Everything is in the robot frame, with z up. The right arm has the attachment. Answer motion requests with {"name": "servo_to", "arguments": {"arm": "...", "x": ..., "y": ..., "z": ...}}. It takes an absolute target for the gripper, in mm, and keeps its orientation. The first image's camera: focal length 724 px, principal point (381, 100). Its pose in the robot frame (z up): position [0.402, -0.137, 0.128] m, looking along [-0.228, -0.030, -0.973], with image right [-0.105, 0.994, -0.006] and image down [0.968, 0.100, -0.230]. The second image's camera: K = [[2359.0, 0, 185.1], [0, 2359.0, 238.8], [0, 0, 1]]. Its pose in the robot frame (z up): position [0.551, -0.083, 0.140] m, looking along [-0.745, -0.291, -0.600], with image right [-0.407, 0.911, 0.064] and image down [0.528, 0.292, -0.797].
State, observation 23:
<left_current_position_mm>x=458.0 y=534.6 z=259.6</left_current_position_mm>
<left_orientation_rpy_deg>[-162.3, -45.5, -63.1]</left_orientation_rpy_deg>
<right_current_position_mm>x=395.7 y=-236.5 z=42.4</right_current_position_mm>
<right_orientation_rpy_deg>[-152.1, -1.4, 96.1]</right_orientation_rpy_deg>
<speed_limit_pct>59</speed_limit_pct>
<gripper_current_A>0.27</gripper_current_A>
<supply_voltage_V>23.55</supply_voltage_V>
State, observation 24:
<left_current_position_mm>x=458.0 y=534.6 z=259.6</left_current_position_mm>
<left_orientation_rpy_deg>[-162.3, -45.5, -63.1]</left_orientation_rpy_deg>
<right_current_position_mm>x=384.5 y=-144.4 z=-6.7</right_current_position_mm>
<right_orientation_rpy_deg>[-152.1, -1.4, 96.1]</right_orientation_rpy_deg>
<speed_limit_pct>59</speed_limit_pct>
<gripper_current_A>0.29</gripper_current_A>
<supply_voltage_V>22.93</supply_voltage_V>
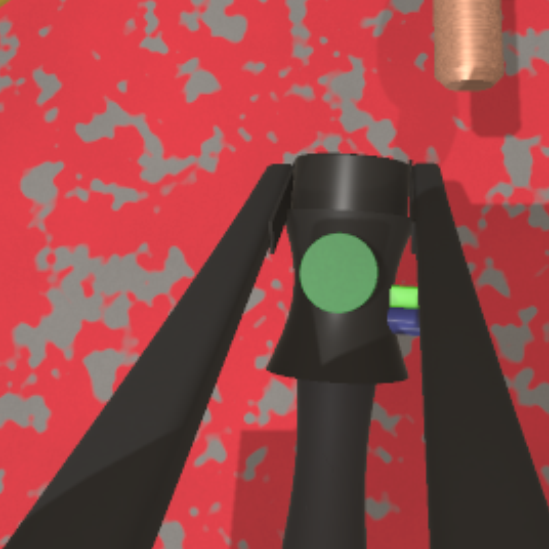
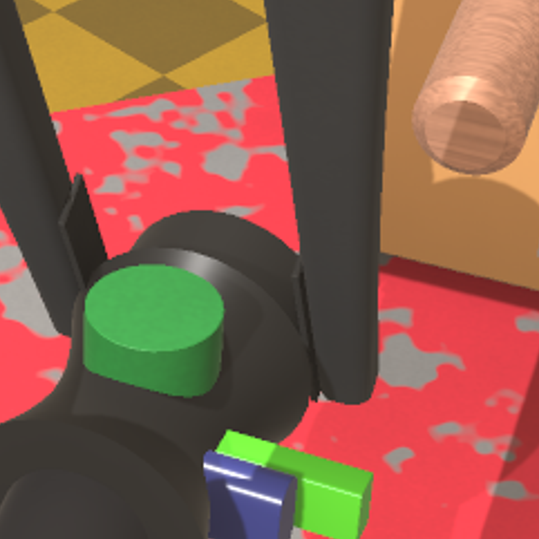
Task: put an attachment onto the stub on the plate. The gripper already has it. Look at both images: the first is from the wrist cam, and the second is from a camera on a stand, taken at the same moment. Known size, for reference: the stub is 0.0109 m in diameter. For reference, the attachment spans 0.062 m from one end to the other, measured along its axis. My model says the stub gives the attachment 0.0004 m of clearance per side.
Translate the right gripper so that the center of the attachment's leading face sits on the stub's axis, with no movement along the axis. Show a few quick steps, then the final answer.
Now at x=384.5 y=-144.4 z=-6.7
Move by x=-2.0 y=18.9 z=18.4
x: 384.5 - 2.0 = 382.5
y: -144.4 + 18.9 = -125.5
z: -6.7 + 18.4 = 11.7
Final answer: {"name": "servo_to", "arguments": {"arm": "right", "x": 382.5, "y": -125.5, "z": 11.7}}
